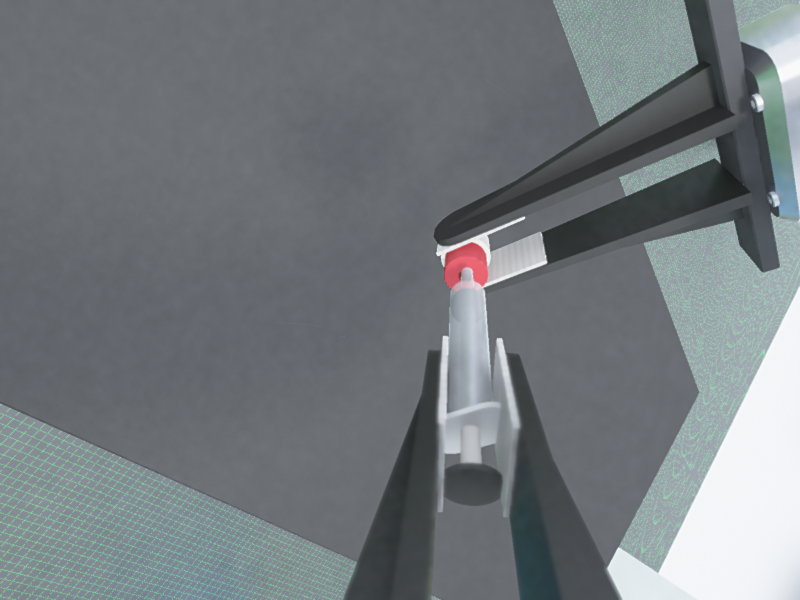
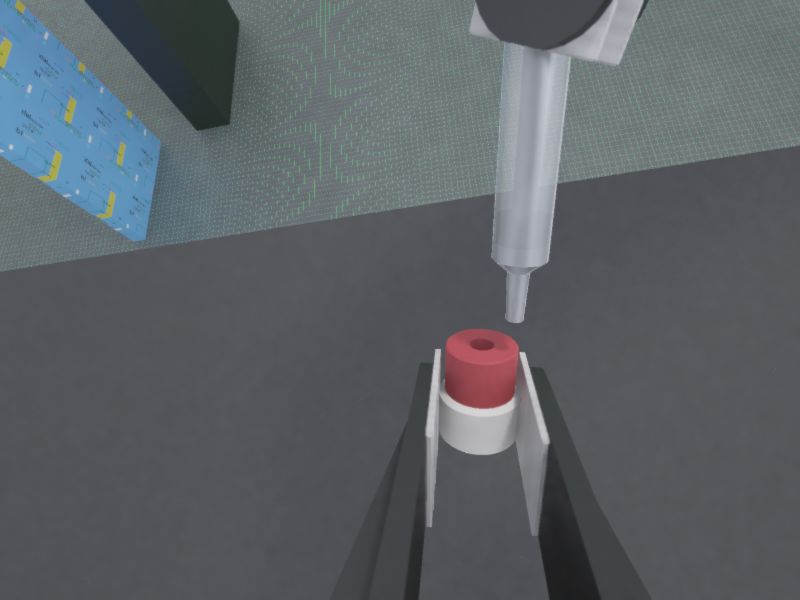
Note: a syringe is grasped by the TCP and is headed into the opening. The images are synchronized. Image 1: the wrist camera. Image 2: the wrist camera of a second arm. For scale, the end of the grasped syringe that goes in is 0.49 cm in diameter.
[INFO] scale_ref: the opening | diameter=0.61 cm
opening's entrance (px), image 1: (465, 276)
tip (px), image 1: (466, 271)
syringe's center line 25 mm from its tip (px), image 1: (467, 313)
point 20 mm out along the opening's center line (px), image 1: (466, 306)
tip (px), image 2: (514, 319)
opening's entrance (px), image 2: (481, 344)
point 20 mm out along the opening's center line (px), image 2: (486, 266)
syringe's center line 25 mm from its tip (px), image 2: (523, 209)
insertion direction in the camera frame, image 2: [0.02, 0.92, 0.39]
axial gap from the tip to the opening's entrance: 8.9 mm
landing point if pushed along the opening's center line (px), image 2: (511, 353)
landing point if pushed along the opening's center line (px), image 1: (466, 259)

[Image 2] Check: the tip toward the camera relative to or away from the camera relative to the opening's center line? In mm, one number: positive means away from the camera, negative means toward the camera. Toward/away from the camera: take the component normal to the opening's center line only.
-3.0

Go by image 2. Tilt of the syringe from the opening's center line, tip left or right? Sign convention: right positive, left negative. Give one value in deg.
0
